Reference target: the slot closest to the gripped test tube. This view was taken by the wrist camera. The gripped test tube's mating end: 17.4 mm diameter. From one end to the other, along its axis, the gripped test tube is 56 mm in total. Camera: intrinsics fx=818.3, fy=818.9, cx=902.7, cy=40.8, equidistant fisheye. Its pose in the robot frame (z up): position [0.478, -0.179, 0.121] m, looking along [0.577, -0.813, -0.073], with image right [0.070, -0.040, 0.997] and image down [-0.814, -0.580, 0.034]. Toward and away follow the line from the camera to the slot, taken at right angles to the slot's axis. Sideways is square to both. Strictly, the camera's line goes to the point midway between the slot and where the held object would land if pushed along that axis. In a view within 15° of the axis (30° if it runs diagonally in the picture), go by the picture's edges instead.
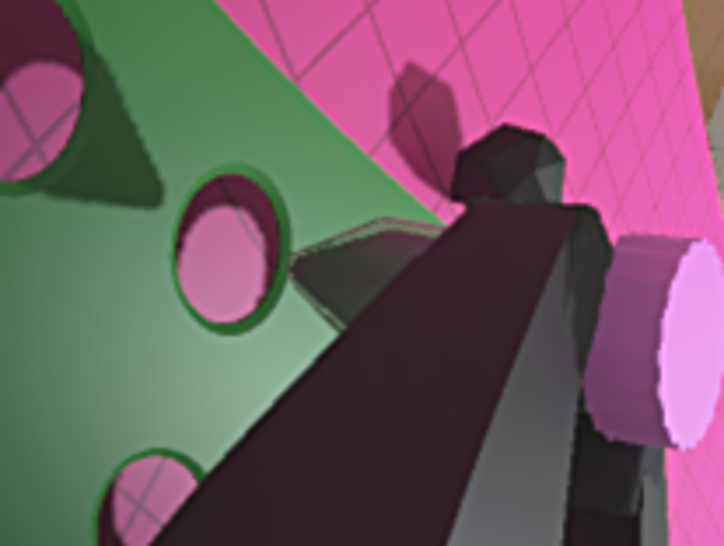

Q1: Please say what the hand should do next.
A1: Shift the gripped test tube 1.7 mm to the far side. Then guide it straight in.

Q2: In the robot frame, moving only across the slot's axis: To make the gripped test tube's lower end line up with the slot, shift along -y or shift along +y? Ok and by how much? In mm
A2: -y, 1.6 mm

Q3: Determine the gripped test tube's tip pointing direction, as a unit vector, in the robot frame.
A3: [0.00, 0.00, -1.00]

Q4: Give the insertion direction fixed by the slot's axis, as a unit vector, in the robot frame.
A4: [0.00, 0.00, -1.00]

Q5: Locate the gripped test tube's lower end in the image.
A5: (296, 268)

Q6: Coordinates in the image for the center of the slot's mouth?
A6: (235, 250)

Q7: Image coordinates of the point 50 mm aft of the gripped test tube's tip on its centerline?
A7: (643, 338)

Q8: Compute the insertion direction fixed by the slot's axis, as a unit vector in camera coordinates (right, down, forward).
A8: [-1.00, -0.03, 0.07]

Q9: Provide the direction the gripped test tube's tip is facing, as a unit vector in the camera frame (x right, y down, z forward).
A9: [-1.00, -0.03, 0.08]

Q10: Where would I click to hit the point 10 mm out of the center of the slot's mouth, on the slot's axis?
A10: (279, 262)

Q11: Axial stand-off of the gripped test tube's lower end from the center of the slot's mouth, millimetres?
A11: 15.2 mm

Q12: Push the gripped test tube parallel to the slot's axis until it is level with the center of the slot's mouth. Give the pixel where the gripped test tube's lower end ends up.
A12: (226, 248)
